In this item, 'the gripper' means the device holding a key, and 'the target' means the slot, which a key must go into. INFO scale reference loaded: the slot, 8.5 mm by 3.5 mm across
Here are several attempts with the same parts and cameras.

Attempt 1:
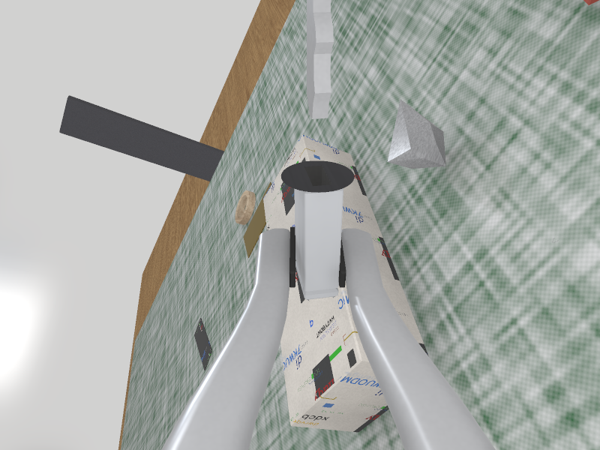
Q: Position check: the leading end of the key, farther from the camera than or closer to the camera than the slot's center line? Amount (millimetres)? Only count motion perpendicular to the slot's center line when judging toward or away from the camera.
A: 0.0 mm

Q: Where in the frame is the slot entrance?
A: [317, 175]

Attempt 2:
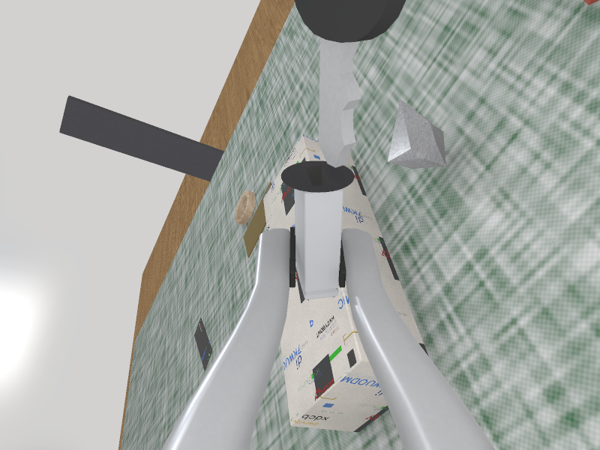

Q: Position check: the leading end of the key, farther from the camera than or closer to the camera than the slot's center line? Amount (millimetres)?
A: 0.8 mm farther

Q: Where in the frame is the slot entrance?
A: [317, 175]

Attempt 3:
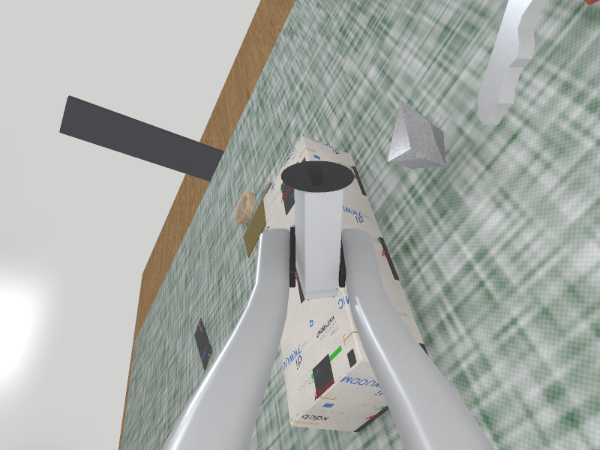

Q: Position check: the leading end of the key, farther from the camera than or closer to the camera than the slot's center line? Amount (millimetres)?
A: 11.8 mm farther

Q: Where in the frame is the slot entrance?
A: [317, 175]

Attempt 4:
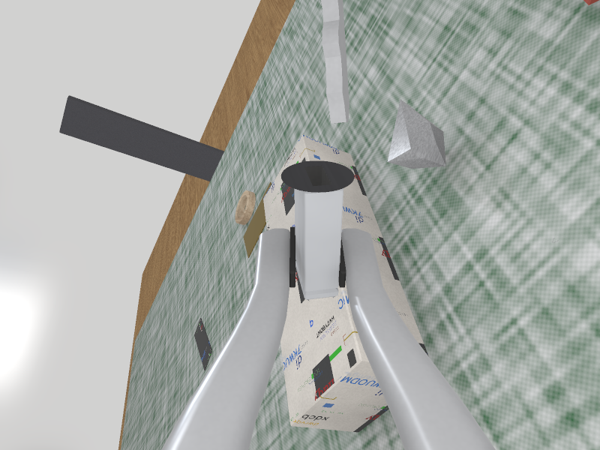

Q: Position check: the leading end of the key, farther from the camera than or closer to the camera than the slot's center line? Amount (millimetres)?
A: 1.1 mm farther

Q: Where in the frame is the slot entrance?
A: [317, 175]

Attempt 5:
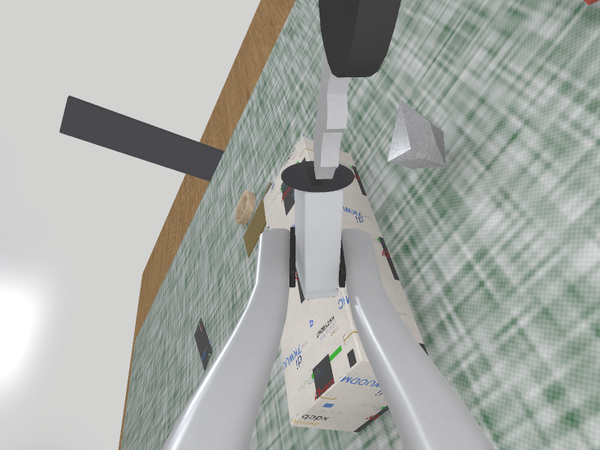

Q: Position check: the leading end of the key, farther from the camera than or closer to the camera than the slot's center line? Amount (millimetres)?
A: 9.3 mm closer

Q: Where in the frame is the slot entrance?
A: [317, 175]

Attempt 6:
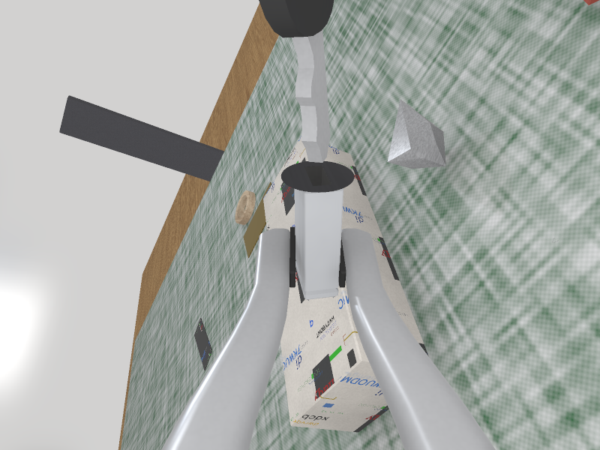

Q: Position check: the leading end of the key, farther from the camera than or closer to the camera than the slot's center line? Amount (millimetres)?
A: 0.4 mm closer

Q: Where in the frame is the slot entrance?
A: [317, 175]

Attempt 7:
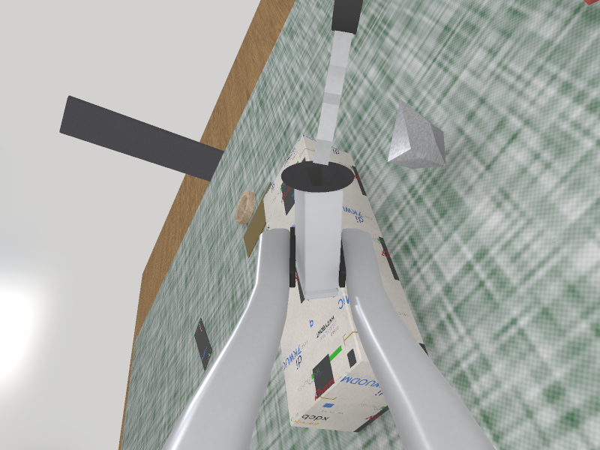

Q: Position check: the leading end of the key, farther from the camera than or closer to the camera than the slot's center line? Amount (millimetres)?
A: 2.3 mm closer

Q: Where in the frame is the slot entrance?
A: [317, 175]

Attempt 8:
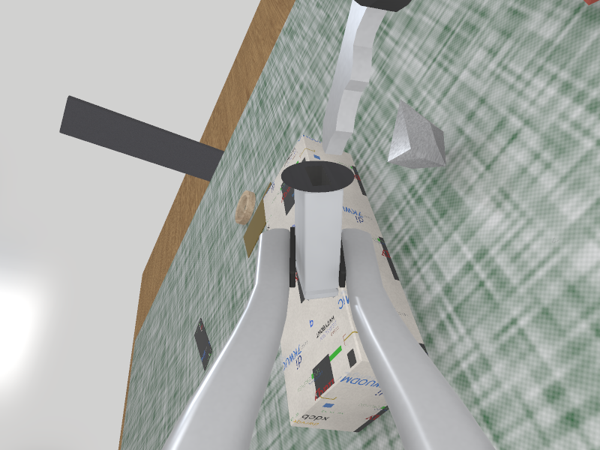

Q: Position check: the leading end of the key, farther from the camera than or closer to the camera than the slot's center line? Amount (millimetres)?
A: 9.1 mm closer

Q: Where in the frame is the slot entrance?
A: [317, 175]
